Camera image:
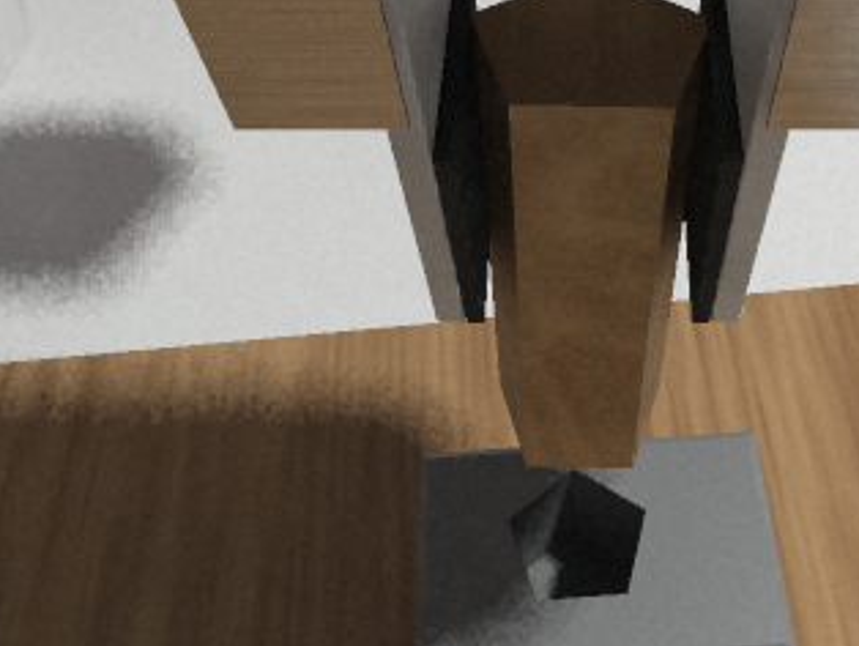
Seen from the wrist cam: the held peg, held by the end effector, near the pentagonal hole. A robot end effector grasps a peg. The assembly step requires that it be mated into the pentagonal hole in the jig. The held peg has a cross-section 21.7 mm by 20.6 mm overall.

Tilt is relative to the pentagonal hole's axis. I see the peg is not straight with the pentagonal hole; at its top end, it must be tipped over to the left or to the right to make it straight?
It must be tipped to the left.

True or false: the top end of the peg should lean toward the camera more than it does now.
True

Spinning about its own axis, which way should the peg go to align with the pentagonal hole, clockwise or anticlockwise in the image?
It should go anticlockwise.

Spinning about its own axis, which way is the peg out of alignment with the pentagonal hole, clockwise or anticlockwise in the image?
It's out clockwise.

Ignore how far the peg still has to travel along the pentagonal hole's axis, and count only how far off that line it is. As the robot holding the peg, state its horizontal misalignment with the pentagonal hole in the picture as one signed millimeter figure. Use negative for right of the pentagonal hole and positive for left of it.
-0.7 mm

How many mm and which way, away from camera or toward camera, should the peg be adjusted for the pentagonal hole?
6.4 mm toward the camera.
